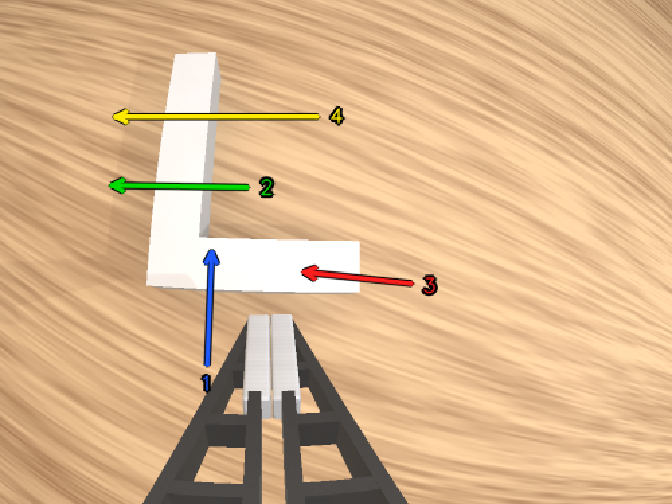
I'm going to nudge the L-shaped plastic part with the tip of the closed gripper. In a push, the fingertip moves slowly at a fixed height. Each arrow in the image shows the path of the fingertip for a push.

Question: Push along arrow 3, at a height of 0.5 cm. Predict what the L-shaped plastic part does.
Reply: It slides, and turns clockwise by about 10° (seen from above).
